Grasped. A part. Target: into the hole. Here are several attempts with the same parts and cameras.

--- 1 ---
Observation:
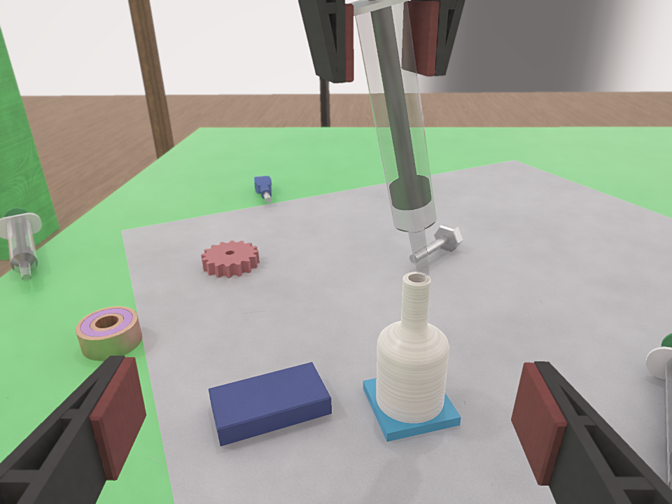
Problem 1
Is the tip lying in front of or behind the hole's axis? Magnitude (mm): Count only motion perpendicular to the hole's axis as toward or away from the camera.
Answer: in front, 0.3 mm

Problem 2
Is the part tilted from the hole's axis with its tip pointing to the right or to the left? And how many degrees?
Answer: right, 10 deg

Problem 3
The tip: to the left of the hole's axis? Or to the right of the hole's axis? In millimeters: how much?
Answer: right, 2.1 mm

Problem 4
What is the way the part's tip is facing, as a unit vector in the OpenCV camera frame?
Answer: [0.22, 0.83, 0.52]

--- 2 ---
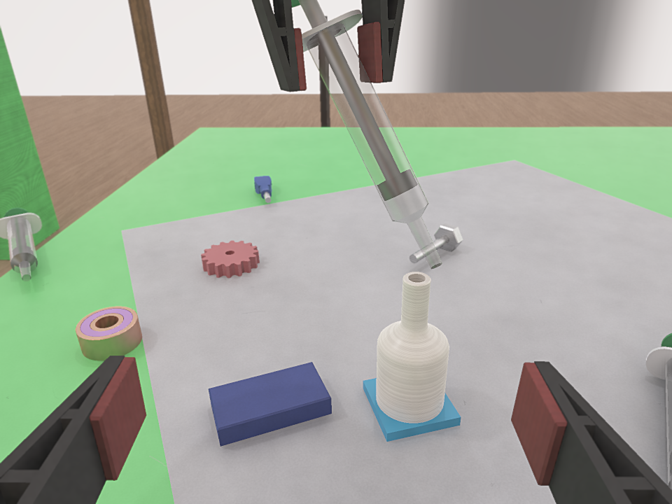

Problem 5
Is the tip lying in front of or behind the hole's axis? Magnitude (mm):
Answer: behind, 3.4 mm

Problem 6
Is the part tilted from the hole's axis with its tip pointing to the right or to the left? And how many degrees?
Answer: right, 29 deg

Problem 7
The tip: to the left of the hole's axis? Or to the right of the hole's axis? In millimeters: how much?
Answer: right, 6.5 mm

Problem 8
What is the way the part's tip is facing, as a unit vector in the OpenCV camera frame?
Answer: [0.45, 0.89, 0.12]
